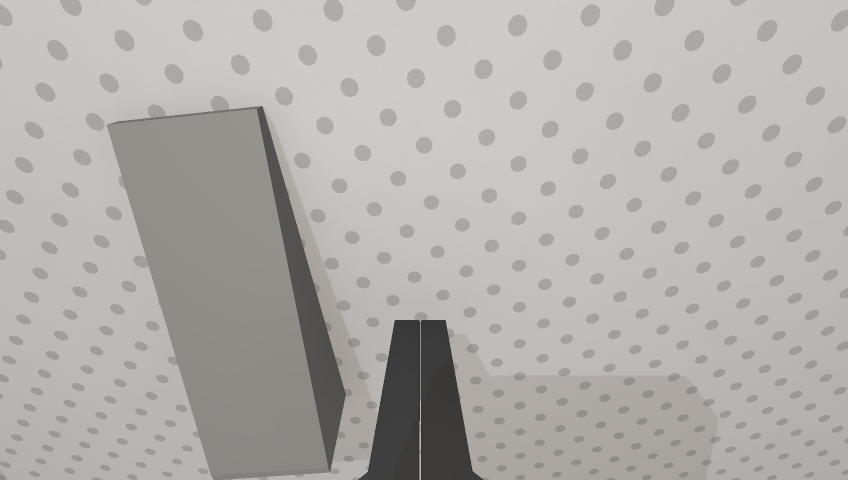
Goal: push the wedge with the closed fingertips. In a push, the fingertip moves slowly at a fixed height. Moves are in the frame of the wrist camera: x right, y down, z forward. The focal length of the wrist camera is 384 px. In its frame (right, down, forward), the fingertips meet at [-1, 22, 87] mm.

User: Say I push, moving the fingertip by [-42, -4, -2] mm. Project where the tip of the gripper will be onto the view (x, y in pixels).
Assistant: [231, 323]

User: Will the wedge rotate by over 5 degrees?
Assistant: Yes.

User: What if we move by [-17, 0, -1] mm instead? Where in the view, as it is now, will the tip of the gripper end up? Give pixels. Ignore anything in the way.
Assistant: [344, 339]

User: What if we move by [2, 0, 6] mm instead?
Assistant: [430, 331]

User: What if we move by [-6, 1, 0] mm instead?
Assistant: [395, 341]

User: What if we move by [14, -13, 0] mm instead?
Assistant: [482, 280]
